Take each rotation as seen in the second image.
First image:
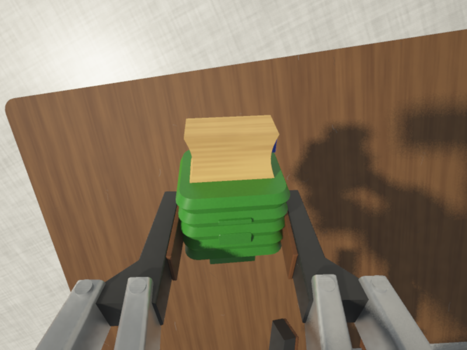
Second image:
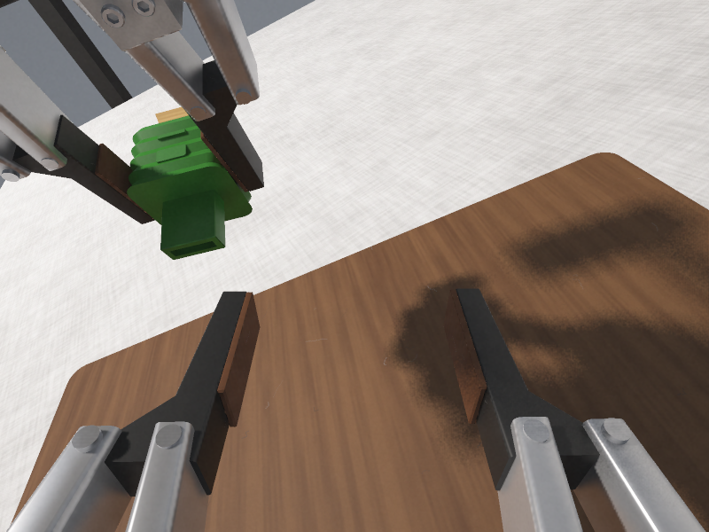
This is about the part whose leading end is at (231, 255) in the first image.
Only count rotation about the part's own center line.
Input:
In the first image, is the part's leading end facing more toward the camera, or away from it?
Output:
Away

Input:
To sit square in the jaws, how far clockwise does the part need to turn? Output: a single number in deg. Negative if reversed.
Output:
-4
